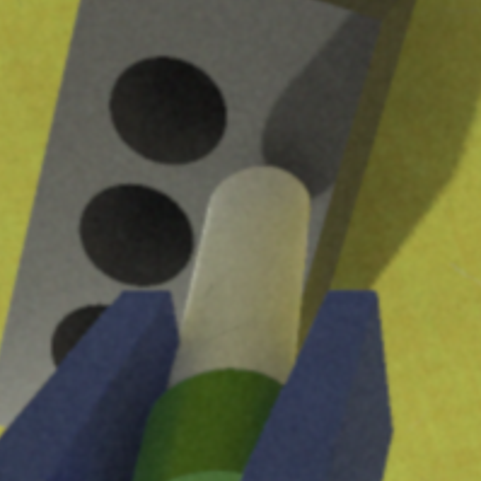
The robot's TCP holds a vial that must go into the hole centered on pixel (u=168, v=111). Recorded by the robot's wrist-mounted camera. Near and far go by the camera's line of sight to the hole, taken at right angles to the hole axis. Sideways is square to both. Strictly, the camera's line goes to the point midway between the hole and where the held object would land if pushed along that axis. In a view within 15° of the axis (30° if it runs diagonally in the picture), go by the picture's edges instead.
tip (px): (260, 203)
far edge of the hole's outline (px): (134, 151)
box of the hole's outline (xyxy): [109, 55, 227, 165]
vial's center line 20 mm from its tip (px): (240, 327)
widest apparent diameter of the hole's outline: 122 px
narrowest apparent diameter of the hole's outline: 106 px
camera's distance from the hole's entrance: 15.1 cm
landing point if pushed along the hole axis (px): (269, 190)
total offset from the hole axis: 14.3 mm
